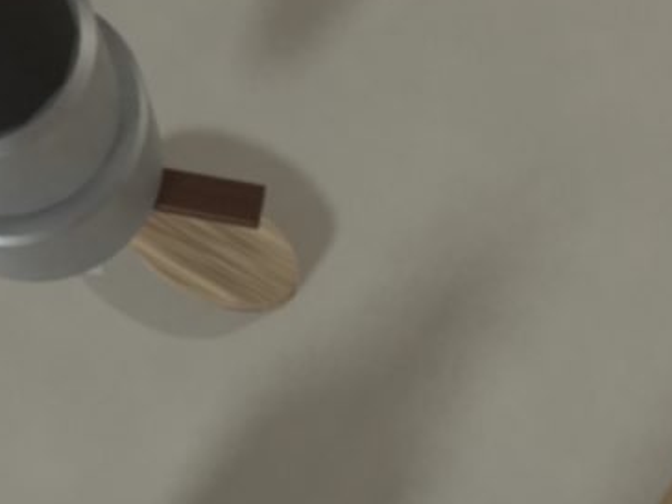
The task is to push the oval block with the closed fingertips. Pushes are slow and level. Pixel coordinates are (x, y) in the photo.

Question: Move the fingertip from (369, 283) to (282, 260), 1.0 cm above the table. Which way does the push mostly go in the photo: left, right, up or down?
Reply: left

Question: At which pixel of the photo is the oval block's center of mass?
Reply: (206, 241)

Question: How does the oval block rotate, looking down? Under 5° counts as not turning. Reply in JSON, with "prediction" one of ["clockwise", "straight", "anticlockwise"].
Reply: {"prediction": "straight"}
